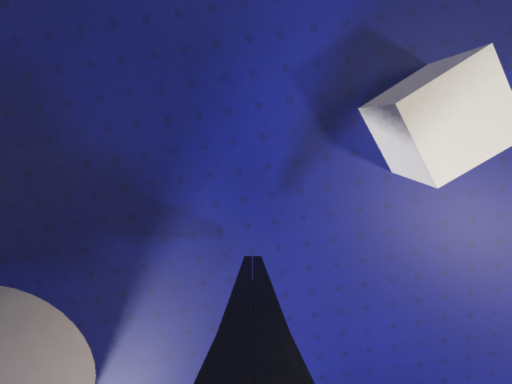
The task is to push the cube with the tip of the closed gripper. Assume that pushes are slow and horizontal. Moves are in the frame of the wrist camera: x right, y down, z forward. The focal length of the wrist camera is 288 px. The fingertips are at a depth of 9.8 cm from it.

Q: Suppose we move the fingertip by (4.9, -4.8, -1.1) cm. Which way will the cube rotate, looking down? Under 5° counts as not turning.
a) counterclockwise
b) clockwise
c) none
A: b
